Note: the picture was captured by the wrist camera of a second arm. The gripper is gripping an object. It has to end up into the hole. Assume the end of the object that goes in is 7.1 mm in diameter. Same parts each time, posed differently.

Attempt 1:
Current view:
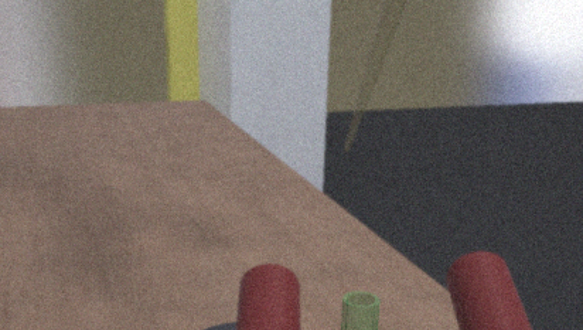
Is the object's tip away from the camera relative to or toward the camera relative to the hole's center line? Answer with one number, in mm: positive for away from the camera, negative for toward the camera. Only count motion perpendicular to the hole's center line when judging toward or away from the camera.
0
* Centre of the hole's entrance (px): (361, 299)
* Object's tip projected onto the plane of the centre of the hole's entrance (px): (337, 297)
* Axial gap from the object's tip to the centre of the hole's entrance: 45 mm

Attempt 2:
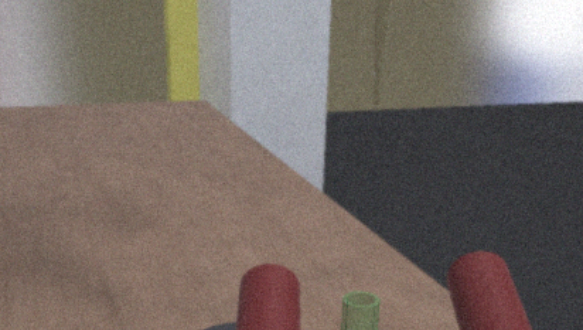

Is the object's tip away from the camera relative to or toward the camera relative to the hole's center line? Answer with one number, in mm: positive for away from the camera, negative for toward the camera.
5
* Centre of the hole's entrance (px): (361, 299)
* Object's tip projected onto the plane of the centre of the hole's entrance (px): (362, 291)
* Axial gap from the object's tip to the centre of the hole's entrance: 58 mm

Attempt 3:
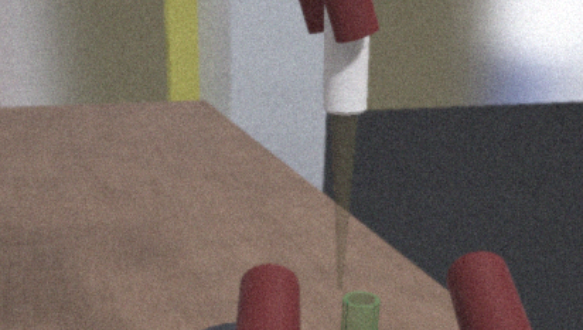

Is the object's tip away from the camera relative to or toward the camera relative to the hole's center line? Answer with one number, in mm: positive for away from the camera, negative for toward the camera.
0
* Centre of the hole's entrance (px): (361, 299)
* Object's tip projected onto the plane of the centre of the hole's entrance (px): (339, 297)
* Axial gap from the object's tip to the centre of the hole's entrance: 3 mm

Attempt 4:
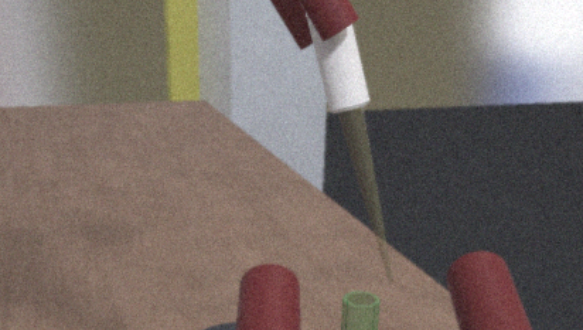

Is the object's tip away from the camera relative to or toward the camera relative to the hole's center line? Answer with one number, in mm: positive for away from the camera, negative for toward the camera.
5
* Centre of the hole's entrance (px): (361, 299)
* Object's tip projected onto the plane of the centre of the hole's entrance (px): (390, 294)
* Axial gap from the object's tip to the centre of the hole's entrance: 4 mm
